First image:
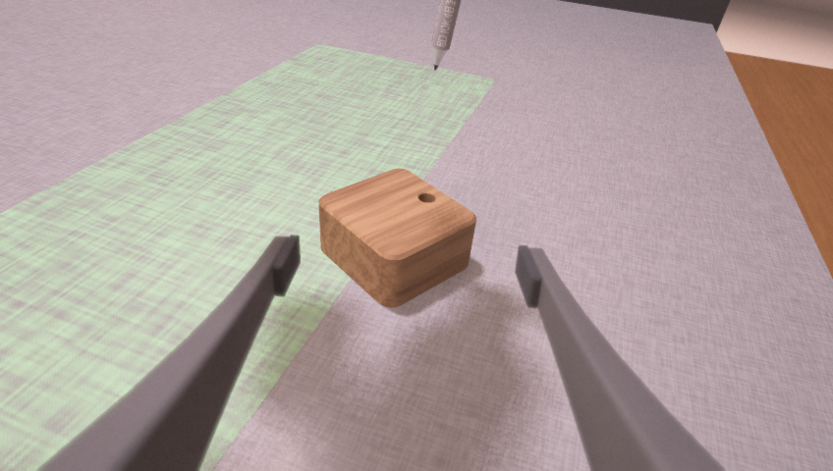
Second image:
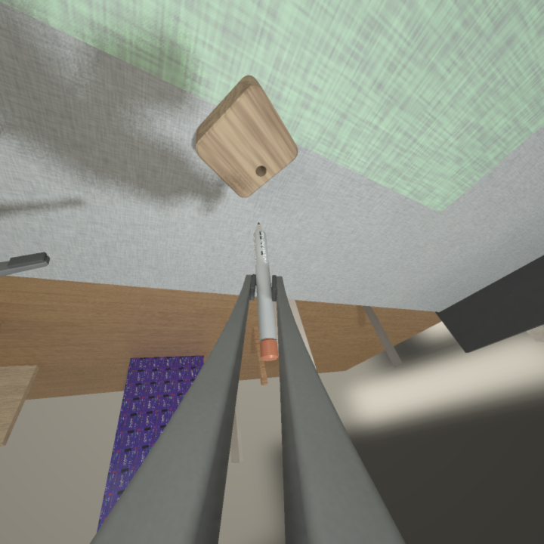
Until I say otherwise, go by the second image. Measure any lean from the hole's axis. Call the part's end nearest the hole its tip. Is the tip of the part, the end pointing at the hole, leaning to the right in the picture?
Yes
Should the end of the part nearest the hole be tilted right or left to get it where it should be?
left
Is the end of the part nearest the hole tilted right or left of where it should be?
right
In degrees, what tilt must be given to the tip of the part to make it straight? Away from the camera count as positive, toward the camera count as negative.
+4°
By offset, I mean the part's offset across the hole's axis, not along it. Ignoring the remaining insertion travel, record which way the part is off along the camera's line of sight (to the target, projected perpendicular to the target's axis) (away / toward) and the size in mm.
Toward, 8.8 mm
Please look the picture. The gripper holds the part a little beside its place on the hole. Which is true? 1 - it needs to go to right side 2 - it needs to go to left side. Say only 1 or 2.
1
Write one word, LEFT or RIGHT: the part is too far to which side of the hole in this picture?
LEFT
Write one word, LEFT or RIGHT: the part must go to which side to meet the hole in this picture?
RIGHT
